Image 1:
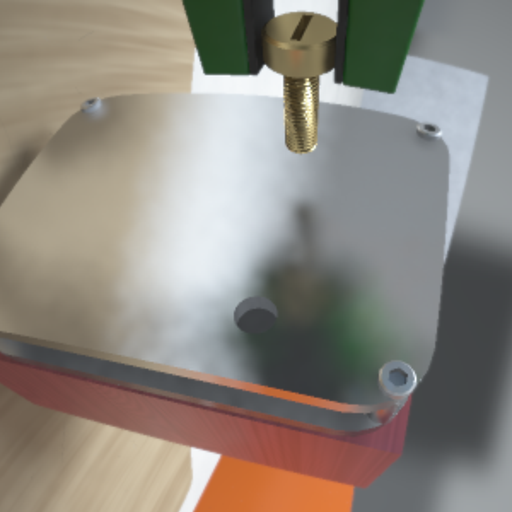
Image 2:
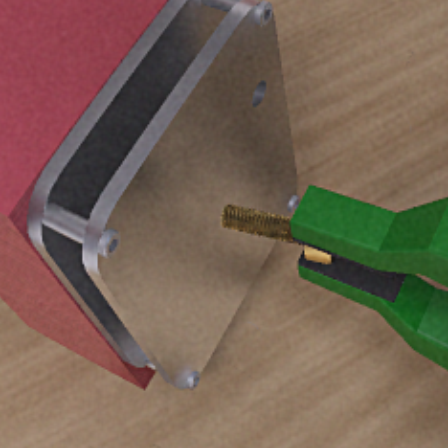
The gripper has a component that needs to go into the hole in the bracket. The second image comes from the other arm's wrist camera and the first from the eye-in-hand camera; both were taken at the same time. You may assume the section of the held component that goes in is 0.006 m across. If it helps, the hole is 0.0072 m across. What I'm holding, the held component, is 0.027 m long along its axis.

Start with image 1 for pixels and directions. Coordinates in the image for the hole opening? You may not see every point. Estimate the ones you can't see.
x=255, y=314
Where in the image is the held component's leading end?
x=301, y=143
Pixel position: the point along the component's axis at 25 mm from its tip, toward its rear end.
x=301, y=38
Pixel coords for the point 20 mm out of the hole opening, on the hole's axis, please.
x=241, y=235
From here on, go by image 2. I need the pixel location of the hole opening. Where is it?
x=259, y=93
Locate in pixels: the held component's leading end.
x=225, y=215
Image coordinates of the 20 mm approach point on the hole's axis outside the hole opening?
x=330, y=120
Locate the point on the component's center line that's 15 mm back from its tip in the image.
x=286, y=229
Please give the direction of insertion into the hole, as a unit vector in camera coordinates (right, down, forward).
[-0.90, -0.35, 0.27]
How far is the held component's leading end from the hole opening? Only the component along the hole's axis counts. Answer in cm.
0.9 cm
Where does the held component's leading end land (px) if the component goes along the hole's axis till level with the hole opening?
x=191, y=200
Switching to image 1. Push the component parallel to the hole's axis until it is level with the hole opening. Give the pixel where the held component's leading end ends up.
x=301, y=178
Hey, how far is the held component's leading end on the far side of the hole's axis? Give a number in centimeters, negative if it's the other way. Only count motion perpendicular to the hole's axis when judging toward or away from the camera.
3.2
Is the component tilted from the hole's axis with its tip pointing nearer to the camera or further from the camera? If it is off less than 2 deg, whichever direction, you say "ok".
further
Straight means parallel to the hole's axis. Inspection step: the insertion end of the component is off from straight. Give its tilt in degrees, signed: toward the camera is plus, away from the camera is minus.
-10°
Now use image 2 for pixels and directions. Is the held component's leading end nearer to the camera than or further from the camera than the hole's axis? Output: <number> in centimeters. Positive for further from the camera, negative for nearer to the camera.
-1.5
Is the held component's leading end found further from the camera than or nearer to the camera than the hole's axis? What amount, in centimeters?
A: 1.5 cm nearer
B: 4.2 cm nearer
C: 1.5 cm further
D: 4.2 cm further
A
